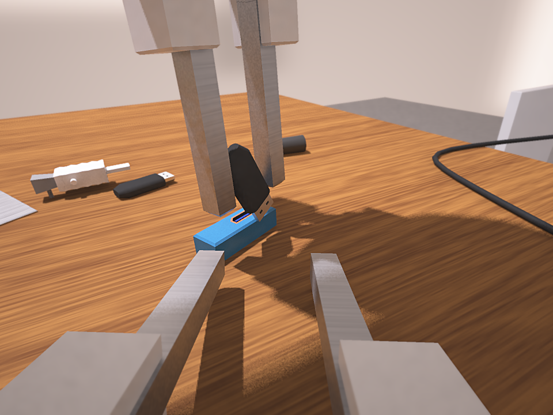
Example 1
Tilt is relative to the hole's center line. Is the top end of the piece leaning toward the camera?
Yes

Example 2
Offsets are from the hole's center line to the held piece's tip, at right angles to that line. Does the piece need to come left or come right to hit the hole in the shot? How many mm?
Left, 11.9 mm

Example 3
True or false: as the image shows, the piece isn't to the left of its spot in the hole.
True

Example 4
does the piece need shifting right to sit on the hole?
no

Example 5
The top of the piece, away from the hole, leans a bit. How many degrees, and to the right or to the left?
18.9° to the left

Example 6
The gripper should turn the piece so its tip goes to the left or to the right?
So the tip goes to the left.

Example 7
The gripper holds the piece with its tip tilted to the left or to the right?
The tip is tilted to the right.

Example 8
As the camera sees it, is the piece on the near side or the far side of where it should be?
the near side

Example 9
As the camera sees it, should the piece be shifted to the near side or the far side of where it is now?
the far side
